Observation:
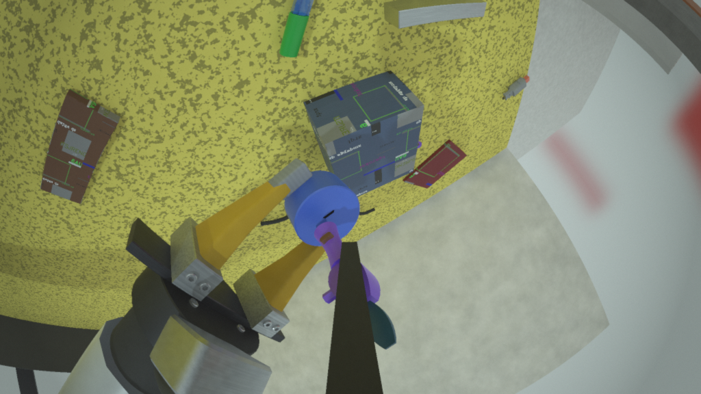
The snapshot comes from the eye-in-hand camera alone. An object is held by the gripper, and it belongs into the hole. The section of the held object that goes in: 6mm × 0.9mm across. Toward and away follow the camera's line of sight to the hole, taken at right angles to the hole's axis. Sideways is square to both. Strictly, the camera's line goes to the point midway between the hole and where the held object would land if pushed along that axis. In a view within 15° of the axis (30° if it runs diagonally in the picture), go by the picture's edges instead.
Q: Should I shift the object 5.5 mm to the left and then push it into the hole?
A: No. That move goes the wrong way. Swing the object's rear end 4.4° to the right, pivoting on its tip. Turn it 5.6° clockwise, as seen from its rear end. Move the object 5.5 mm to the right. Then slide it straight in.
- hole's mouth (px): (329, 214)
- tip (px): (320, 222)
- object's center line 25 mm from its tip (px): (339, 257)
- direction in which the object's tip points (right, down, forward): [-0.39, -0.51, 0.77]
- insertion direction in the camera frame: [-0.46, -0.46, 0.76]
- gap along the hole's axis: 1.2 mm
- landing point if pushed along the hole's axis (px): (320, 221)
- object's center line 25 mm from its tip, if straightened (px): (343, 254)
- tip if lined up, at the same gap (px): (329, 215)
